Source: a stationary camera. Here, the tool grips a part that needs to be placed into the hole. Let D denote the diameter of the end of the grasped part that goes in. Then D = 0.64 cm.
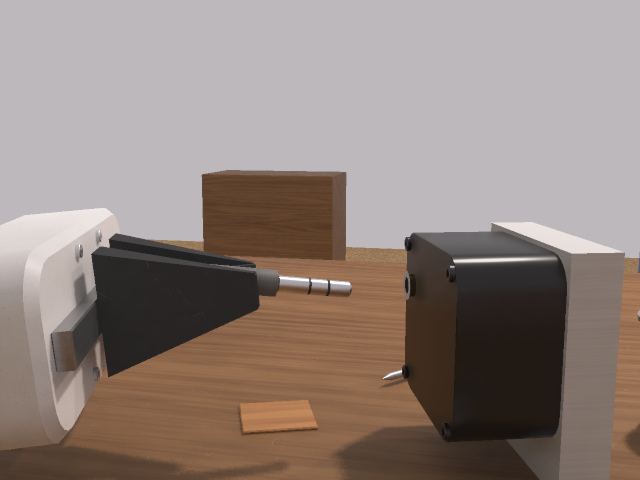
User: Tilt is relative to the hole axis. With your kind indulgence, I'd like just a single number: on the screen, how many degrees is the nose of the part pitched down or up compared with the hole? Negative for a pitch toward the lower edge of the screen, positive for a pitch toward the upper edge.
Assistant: -6°
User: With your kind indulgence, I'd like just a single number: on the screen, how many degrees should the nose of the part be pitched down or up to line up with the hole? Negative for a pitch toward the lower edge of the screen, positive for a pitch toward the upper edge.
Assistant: +6°
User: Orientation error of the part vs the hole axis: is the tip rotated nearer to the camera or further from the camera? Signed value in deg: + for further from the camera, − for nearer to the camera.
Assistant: 10
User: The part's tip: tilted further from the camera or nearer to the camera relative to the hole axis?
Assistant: further
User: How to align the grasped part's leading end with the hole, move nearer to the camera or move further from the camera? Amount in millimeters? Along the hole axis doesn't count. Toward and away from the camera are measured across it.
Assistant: further, 4.7 mm
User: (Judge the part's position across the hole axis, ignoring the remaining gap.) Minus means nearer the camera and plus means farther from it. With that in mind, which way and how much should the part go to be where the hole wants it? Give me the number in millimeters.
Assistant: +4.7 mm
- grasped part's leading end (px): [350, 289]
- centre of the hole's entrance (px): [406, 285]
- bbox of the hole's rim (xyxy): [405, 277, 408, 293]
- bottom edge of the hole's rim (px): [407, 293]
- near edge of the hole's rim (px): [408, 285]
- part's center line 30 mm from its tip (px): [275, 283]
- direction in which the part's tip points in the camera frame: [0.96, 0.10, 0.26]
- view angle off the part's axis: 72°
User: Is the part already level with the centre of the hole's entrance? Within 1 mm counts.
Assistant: no
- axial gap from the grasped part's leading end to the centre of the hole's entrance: 23.9 mm
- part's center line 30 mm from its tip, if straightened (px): [273, 291]
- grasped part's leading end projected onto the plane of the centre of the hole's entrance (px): [409, 288]
